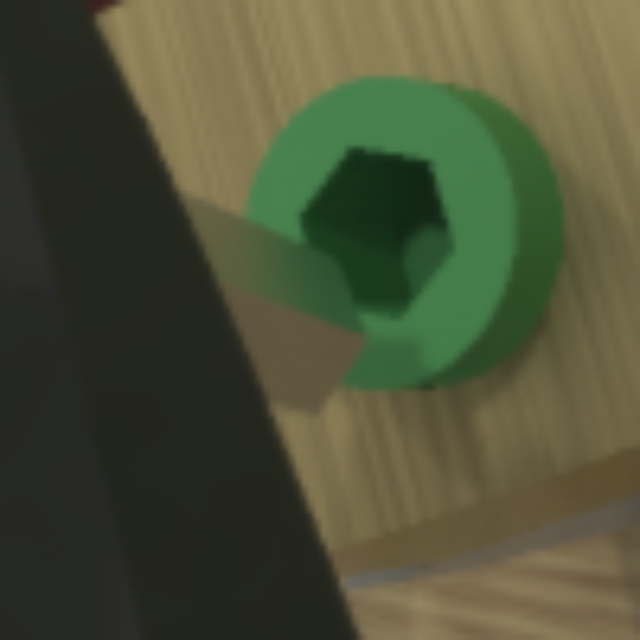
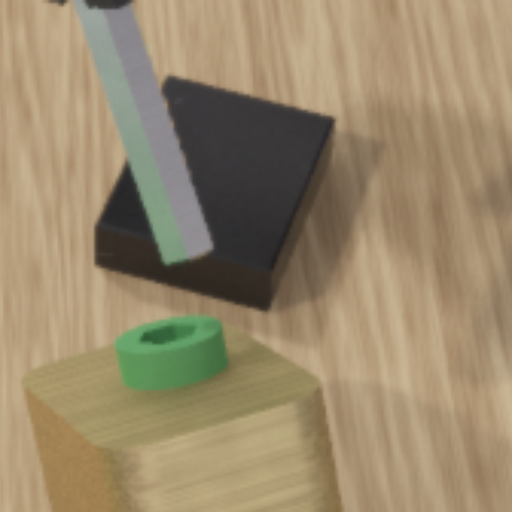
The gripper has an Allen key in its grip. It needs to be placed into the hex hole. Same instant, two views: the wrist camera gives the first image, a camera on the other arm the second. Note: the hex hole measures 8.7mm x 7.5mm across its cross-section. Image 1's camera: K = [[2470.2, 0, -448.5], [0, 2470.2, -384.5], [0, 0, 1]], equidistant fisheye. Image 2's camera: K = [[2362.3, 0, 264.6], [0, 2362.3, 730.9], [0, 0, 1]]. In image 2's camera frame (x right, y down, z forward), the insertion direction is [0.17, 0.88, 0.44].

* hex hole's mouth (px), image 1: x=375, y=232
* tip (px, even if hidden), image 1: x=290, y=337
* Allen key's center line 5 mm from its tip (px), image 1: x=240, y=319
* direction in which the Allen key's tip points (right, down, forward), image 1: [0.65, 0.39, 0.65]
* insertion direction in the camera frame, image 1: [0.74, 0.23, 0.63]
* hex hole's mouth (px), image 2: x=167, y=333
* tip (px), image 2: x=190, y=256
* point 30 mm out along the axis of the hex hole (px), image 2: x=123, y=111
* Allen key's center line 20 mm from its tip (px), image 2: x=140, y=110
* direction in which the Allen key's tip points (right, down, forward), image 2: [0.32, 0.88, 0.34]
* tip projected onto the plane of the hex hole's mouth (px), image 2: x=203, y=324
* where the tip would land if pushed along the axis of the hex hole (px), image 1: x=394, y=337
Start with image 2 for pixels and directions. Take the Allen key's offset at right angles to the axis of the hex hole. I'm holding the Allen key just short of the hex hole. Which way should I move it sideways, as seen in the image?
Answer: Left.
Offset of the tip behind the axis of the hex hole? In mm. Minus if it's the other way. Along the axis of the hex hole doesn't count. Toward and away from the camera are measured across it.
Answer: +1.0
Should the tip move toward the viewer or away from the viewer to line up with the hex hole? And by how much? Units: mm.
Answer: 1.0 mm toward
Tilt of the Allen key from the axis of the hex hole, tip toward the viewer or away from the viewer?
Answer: toward
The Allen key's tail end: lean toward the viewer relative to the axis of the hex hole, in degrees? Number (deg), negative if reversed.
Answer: -6.0
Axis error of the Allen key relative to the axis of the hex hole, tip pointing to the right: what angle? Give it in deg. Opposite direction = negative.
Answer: +8.2
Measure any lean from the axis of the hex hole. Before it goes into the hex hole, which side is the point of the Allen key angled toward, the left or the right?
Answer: It's angled toward the right.
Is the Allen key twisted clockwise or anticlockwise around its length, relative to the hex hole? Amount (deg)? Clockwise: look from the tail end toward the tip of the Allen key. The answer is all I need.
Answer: 9.9 degrees anticlockwise
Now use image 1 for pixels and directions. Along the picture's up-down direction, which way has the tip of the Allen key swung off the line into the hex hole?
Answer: Downward
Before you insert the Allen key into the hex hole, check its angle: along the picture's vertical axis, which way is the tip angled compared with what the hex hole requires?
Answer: Down
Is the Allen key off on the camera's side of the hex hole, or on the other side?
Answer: the camera's side
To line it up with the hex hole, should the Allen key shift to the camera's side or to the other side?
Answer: the other side
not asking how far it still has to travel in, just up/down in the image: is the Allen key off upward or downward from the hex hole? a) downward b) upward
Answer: a
